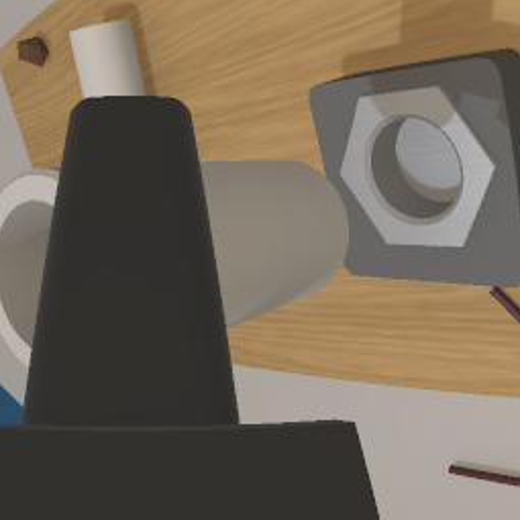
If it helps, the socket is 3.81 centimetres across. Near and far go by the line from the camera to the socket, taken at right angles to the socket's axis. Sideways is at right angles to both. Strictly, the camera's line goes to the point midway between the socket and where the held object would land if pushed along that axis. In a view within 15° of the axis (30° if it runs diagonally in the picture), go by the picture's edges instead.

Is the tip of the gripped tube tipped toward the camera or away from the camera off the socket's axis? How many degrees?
Away, 16°

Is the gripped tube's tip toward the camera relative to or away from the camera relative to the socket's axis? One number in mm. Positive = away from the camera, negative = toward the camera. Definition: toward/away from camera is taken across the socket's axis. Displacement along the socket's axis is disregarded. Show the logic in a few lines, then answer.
Tip at (285, 229), socket at (411, 170)
Gap along the axis ≈ 80.7 mm
Pushed straight in, it lands at (423, 152)
Its miss has a component of 19.4 px toward the camera
Scale that way ≈ 2.31 px/mm
Offset = 19.4 / 2.31 = 8.4 mm
=> -8.4

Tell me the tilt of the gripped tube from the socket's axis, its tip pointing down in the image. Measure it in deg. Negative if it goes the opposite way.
8
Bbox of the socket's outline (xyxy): [368, 119, 458, 220]
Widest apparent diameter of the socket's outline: 105 px
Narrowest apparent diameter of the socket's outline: 86 px
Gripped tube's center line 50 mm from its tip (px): (160, 255)
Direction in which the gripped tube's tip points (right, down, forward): [0.69, -0.09, 0.72]
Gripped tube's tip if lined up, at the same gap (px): (272, 251)
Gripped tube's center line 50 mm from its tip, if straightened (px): (137, 308)
